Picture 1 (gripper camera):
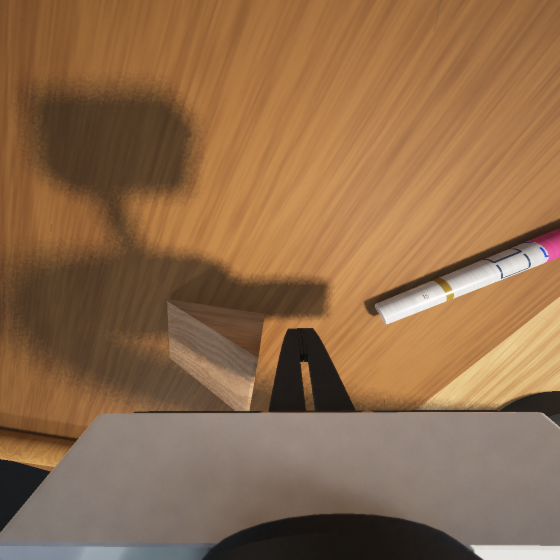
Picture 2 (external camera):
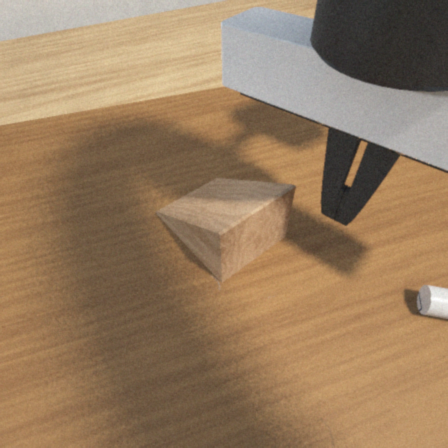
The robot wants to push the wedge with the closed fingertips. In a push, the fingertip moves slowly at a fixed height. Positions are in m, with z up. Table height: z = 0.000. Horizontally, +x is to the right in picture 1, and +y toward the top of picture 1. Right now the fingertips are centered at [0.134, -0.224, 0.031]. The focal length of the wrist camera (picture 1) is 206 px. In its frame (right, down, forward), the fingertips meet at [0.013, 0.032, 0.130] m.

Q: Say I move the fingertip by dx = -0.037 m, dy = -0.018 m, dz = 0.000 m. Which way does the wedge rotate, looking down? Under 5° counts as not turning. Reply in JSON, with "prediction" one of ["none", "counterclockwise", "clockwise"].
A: {"prediction": "counterclockwise"}

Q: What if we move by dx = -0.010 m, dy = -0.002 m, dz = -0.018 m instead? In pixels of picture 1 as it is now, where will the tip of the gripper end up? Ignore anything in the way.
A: [283, 317]

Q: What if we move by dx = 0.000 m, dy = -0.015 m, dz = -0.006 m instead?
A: [298, 344]

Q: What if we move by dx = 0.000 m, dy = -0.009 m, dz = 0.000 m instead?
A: [299, 342]

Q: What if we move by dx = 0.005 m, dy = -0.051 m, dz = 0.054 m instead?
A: [316, 488]

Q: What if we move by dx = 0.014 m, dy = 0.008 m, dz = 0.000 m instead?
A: [323, 320]
